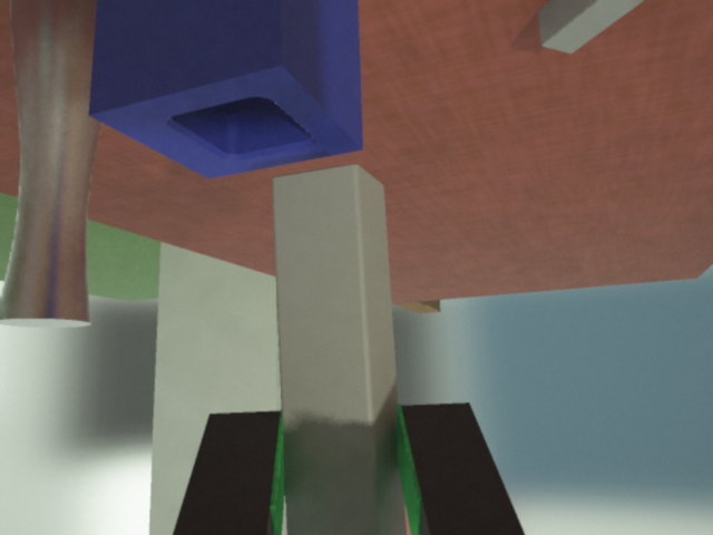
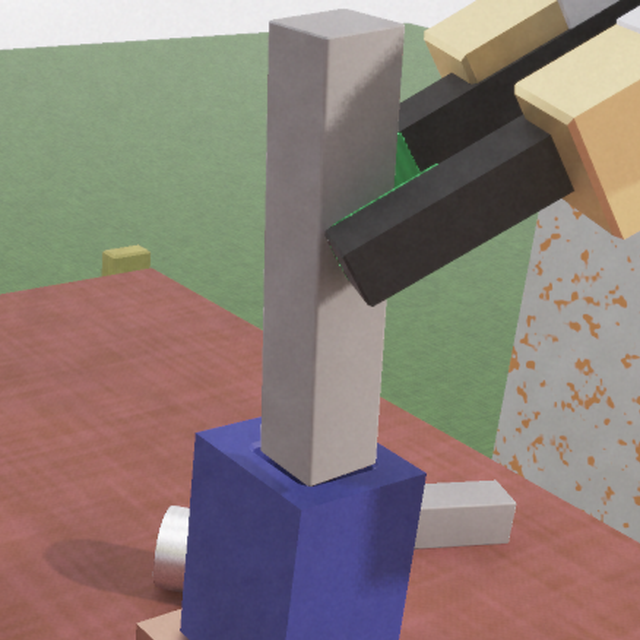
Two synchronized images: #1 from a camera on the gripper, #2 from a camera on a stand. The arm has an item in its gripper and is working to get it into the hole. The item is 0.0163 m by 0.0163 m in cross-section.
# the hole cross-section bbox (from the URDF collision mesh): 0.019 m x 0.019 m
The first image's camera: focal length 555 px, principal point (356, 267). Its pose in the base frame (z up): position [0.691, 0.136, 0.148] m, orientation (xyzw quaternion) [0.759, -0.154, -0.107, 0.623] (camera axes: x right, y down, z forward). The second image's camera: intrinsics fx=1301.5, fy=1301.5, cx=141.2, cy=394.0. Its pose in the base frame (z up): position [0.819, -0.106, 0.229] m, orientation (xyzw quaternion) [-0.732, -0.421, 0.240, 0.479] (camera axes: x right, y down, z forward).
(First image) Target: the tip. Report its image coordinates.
(329, 181)
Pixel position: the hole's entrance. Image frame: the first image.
(244, 132)
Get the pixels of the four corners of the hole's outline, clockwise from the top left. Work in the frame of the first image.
(165, 120), (263, 97), (315, 143), (230, 160)
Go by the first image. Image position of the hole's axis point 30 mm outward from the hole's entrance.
(242, 298)
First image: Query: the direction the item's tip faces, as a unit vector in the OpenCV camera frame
[-0.06, -0.99, 0.12]
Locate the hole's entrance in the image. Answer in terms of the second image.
(313, 455)
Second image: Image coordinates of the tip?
(317, 457)
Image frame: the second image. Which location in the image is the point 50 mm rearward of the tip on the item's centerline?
(327, 212)
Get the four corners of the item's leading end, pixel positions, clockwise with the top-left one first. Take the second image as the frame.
(258, 450), (325, 428), (377, 463), (308, 488)
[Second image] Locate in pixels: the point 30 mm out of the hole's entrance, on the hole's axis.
(329, 321)
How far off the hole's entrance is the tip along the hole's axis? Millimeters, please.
7.8 mm
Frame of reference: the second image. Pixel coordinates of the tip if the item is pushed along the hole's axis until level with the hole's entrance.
(313, 492)
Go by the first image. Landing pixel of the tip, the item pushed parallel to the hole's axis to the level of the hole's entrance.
(329, 141)
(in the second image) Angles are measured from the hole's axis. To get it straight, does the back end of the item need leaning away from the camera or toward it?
Away from the camera
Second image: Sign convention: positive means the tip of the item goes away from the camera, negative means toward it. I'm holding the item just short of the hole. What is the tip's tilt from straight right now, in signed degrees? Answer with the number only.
3.4
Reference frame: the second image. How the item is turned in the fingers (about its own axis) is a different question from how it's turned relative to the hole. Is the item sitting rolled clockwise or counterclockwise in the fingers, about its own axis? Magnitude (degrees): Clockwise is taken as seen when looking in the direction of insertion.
Counterclockwise, 22.3°
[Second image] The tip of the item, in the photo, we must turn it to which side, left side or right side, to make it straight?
left
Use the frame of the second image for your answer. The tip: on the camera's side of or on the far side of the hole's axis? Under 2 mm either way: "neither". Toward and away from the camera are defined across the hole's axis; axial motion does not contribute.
Camera's side
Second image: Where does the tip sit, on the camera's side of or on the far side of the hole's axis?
Camera's side
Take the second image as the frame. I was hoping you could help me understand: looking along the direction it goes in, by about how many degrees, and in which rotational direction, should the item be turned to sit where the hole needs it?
1.9° counterclockwise
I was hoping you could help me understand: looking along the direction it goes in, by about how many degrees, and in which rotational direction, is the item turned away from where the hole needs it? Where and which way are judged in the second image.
1.9° clockwise
